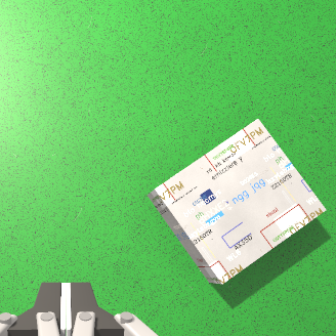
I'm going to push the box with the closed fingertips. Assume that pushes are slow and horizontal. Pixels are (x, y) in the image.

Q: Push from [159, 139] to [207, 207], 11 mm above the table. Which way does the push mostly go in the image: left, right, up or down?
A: down

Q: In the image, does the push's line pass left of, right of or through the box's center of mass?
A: Left of it

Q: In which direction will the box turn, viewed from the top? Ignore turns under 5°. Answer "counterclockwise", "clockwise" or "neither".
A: counterclockwise
